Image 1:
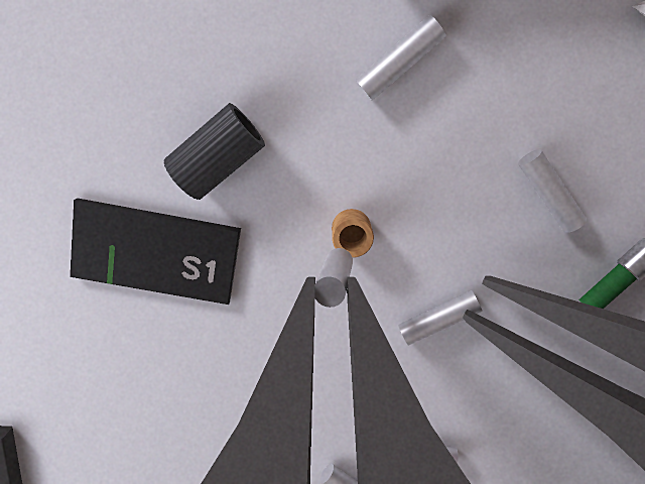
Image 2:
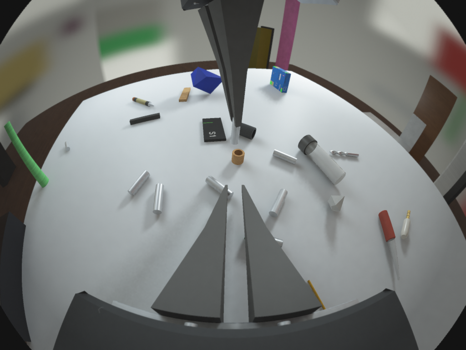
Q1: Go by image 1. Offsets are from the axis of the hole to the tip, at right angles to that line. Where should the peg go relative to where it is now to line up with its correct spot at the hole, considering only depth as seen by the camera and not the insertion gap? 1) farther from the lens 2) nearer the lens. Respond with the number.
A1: 2

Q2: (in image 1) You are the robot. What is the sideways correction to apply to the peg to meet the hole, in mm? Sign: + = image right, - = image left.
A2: +5.7 mm

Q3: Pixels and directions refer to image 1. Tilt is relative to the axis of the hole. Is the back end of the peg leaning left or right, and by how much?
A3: Left, 6°

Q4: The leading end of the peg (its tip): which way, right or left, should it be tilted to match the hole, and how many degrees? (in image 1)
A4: Left, 6°

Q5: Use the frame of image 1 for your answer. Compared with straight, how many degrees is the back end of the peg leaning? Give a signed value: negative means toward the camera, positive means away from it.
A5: -4°
